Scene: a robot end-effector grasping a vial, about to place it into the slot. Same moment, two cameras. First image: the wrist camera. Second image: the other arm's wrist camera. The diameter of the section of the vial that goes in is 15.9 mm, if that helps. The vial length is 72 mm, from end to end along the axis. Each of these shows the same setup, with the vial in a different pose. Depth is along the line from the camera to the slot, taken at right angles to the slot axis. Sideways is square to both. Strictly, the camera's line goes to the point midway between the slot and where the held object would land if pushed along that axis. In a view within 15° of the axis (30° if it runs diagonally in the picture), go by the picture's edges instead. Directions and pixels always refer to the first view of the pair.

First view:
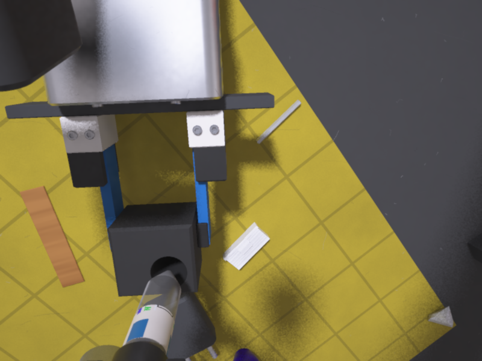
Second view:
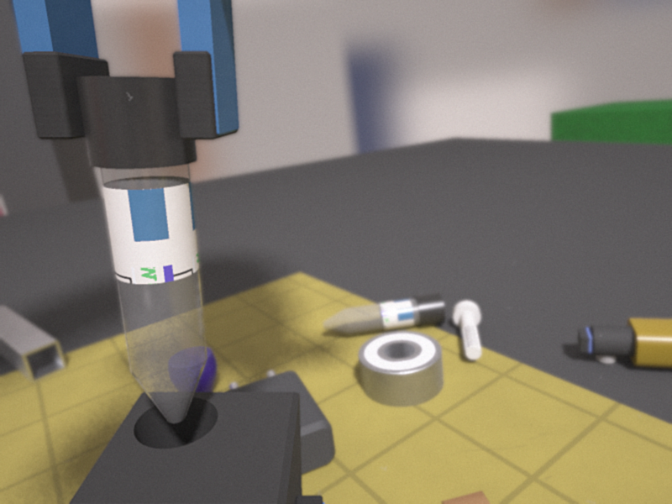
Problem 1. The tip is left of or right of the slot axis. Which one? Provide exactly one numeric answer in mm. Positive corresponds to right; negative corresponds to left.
0.0

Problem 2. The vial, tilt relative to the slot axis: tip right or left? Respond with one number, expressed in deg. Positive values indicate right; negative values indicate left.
0
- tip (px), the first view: (168, 273)
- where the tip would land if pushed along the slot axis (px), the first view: (168, 272)
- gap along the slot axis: 0.9 mm

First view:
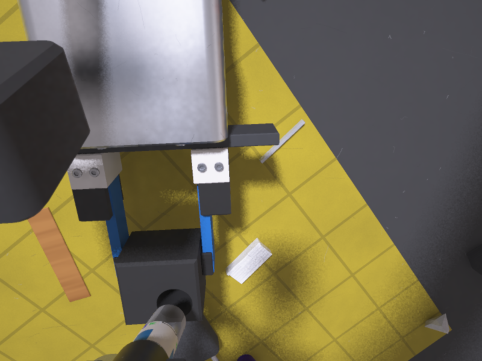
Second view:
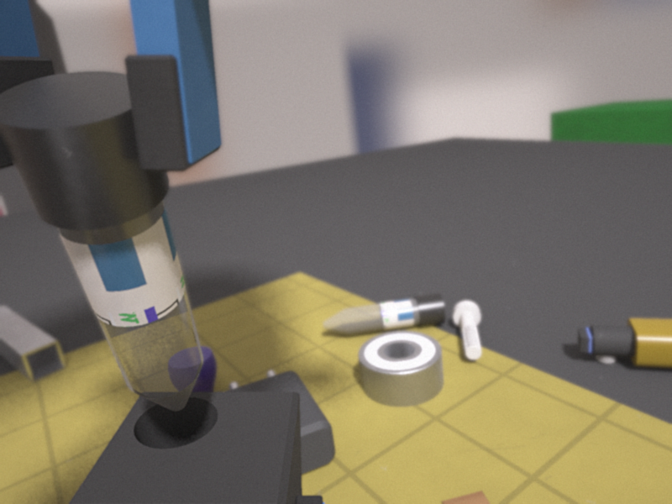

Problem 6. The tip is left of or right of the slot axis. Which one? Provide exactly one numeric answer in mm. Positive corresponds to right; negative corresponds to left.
0.7

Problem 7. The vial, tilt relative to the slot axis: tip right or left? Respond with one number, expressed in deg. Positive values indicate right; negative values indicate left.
7
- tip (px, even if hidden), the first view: (174, 311)
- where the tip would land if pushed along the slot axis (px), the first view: (175, 307)
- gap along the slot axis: 3.1 mm

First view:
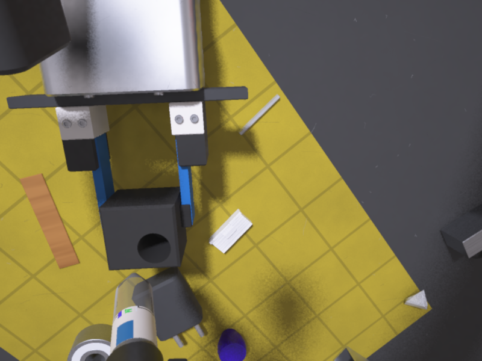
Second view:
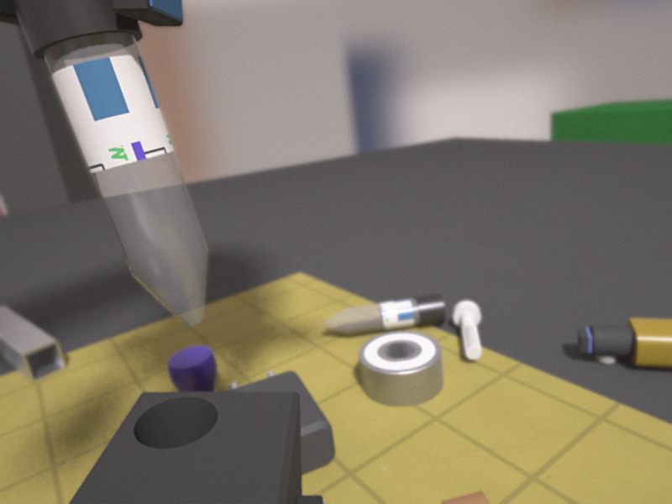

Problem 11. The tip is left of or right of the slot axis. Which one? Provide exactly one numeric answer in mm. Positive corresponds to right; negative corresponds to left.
-3.3

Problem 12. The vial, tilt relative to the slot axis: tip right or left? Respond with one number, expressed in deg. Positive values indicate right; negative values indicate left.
-13
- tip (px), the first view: (134, 276)
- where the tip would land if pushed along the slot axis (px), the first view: (145, 253)
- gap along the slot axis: 23.3 mm

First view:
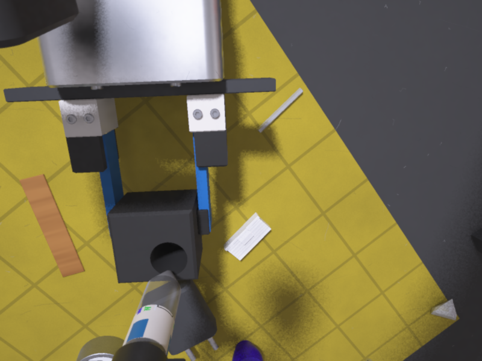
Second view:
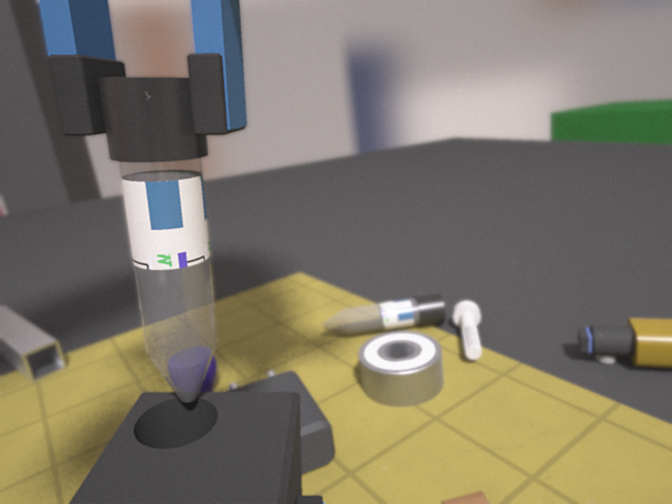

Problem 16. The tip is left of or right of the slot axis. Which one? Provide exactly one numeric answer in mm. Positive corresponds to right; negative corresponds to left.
2.1

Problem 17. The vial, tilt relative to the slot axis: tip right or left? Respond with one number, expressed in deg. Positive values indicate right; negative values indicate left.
0
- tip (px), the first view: (168, 273)
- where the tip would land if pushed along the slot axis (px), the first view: (168, 272)
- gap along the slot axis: 1.1 mm

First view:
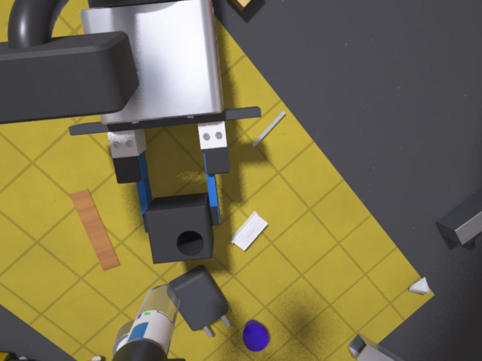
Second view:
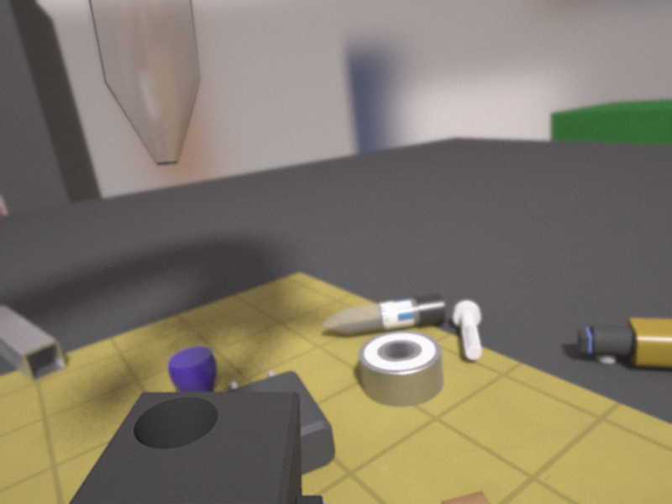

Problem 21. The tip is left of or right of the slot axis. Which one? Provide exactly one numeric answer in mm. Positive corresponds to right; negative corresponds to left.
-5.6
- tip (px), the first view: (167, 287)
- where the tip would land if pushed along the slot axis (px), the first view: (182, 240)
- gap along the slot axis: 58.2 mm

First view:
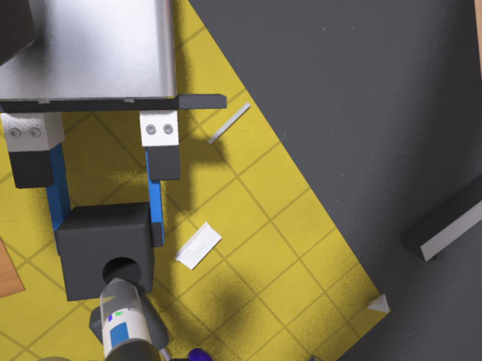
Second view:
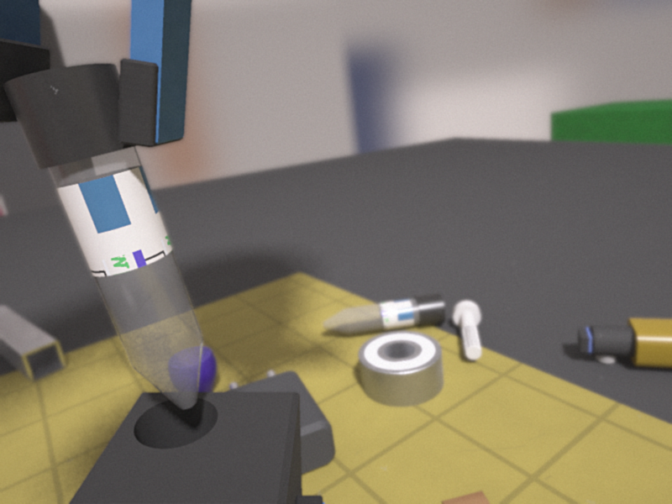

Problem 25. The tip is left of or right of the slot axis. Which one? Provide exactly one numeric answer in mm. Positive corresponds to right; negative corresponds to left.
-1.6

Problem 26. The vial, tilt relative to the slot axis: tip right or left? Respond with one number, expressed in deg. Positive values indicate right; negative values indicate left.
-12
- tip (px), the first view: (116, 281)
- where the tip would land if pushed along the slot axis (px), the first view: (117, 277)
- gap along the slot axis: 3.2 mm
